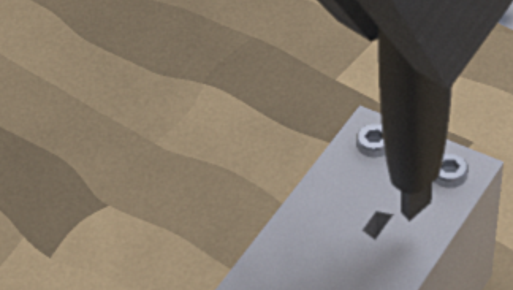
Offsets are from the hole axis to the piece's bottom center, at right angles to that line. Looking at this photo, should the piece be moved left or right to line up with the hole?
It should be moved left.

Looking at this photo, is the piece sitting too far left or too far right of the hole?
It's sitting too far right.

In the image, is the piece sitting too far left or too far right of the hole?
Right

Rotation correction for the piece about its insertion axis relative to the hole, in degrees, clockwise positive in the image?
-13

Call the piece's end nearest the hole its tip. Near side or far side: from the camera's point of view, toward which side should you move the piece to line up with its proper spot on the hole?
Far side

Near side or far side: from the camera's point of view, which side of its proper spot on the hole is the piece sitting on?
Near side

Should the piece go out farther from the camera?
Yes
